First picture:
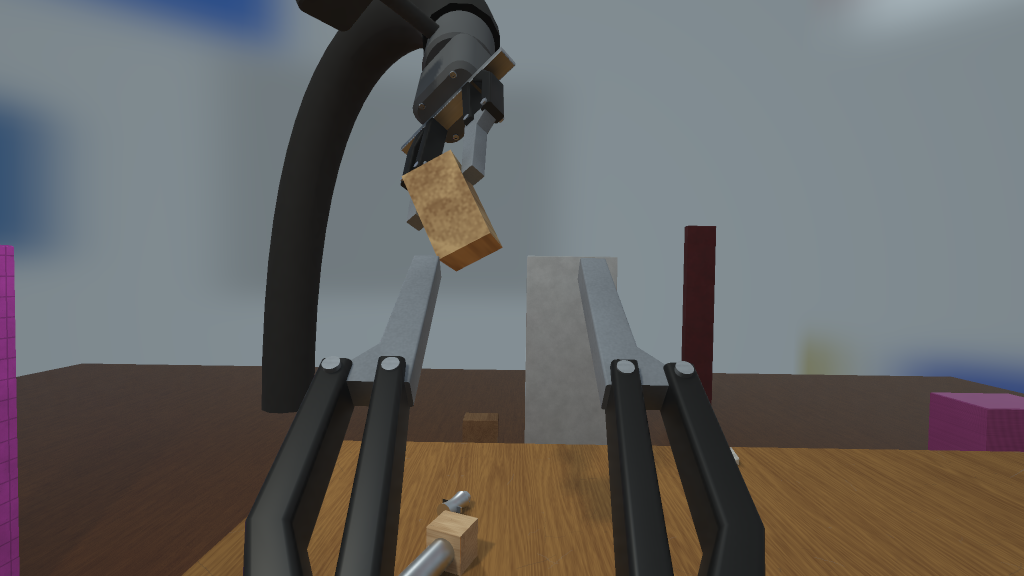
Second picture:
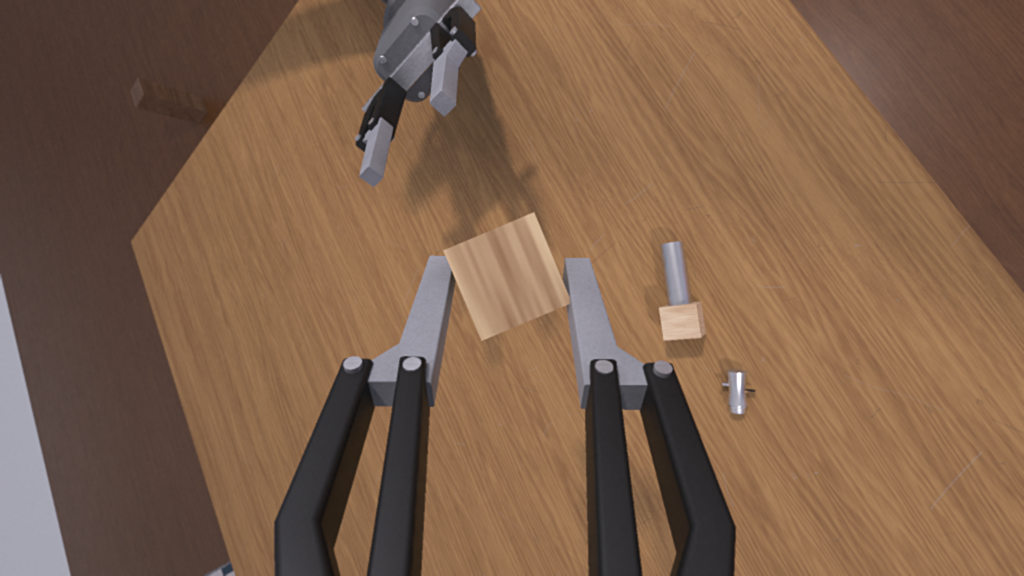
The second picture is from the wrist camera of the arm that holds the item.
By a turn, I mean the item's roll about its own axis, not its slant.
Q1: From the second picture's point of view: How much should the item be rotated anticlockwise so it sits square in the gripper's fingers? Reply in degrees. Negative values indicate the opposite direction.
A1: -24

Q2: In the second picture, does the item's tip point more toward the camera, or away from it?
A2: Away

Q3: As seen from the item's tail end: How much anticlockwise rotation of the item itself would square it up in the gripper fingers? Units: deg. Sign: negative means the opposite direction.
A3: -24

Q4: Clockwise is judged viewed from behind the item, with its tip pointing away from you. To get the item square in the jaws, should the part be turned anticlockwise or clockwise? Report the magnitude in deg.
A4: Clockwise, 24 degrees
